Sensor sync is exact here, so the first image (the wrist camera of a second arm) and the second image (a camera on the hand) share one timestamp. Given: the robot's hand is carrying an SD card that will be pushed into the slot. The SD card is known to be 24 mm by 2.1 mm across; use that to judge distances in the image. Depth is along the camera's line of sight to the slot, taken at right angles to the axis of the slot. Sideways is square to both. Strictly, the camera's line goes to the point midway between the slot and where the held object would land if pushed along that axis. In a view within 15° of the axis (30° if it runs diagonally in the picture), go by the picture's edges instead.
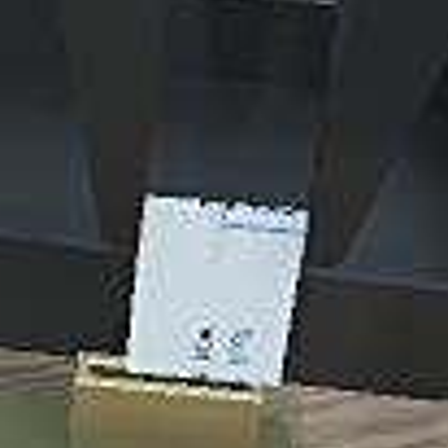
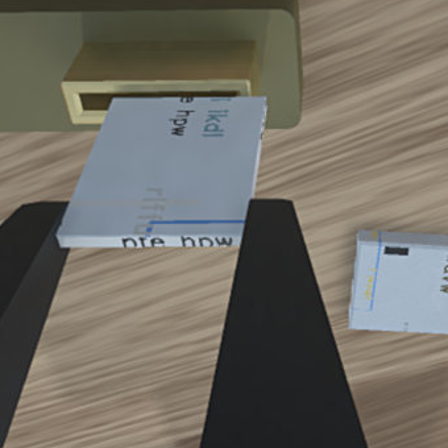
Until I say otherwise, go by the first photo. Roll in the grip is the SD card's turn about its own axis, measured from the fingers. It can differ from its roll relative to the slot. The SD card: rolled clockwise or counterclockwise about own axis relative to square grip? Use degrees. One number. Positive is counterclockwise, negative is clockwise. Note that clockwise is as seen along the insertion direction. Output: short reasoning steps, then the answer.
Across its leading end, its midline runs from (126,368) to (278,382)
Square in the fingers, that would run from (126,368) to (278,382)
So it's rolled about 0°
=> 0
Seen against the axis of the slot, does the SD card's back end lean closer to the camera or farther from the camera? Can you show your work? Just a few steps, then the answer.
If it were straight, the SD card would be seen about 52° from end-on
It's seen about 50° from end-on
Its back end leans 52 - 50 = 2° closer to the camera, so its leading end points farther from the camera
=> Closer
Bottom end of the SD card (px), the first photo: (202,375)
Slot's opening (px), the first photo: (169,374)
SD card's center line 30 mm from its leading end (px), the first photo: (224,218)
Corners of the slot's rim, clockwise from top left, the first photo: (90,360), (248,376), (248,388), (88,372)
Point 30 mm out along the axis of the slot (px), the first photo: (190,212)
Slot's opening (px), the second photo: (158,103)
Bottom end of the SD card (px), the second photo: (190,102)
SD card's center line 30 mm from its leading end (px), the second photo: (154,231)
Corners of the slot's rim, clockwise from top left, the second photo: (77,95), (236,93), (238,111), (82,113)
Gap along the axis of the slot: 0.3 mm
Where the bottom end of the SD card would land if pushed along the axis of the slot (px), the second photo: (190,101)
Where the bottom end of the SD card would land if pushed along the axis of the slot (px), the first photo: (202,376)
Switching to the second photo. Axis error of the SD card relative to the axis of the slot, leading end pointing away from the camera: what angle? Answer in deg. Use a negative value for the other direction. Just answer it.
-2
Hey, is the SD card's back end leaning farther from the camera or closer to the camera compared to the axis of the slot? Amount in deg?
Farther, 2°
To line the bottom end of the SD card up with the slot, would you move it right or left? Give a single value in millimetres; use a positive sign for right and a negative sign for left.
-4.6
